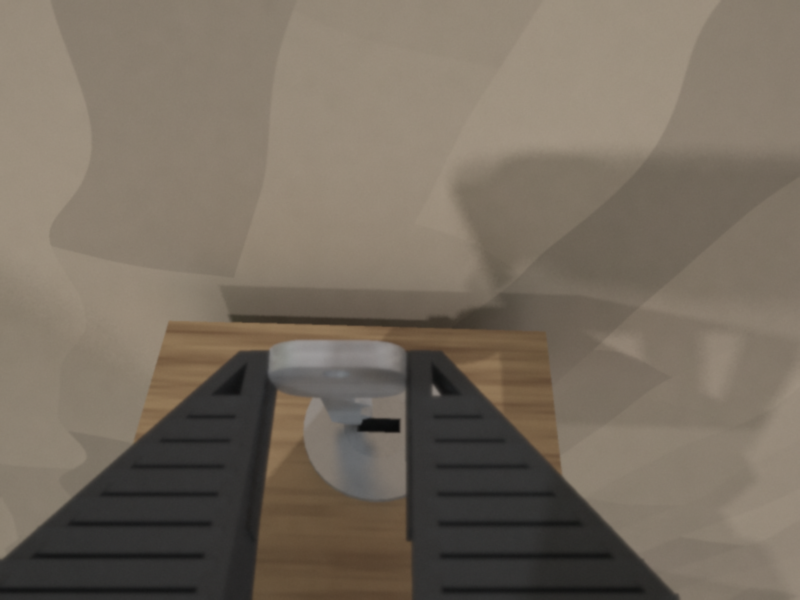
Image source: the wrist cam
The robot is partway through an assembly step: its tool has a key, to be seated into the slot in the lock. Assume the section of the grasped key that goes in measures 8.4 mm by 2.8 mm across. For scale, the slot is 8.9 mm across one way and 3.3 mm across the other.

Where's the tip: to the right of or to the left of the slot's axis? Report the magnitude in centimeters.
0.49 cm left
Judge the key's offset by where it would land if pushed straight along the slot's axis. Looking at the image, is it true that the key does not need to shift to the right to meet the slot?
No
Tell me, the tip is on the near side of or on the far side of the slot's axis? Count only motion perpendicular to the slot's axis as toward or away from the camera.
Far side
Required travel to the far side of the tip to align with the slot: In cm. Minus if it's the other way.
-0.12
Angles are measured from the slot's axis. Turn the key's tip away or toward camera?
toward
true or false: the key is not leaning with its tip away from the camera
false
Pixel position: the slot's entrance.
(378, 425)
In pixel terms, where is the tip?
(354, 417)
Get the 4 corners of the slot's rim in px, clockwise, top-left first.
(357, 417), (400, 418), (400, 433), (356, 431)
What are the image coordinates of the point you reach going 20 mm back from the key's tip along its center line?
(347, 396)
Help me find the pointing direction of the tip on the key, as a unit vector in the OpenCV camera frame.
[-0.01, 0.35, 0.94]
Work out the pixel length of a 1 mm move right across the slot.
4.8
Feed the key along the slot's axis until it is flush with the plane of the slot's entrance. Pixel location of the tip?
(354, 422)
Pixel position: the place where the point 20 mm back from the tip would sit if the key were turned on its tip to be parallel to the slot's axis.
(347, 368)
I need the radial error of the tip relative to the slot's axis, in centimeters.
0.50
